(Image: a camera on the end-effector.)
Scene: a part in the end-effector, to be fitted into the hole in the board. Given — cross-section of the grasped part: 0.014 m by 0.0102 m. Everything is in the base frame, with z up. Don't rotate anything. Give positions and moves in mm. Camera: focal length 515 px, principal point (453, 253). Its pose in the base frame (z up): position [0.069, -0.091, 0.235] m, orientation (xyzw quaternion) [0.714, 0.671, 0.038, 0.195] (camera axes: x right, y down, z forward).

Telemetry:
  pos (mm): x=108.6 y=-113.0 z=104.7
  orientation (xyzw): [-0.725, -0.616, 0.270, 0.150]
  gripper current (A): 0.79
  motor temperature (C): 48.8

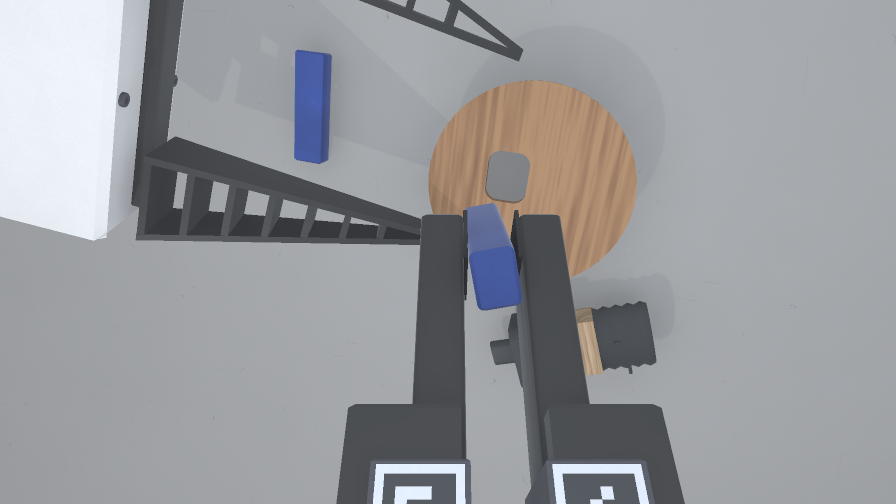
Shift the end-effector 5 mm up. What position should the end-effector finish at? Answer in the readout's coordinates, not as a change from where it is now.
x=108.6 y=-113.0 z=109.7

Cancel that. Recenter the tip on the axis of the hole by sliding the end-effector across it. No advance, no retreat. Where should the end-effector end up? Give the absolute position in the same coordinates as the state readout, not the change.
x=105.1 y=-112.2 z=104.7
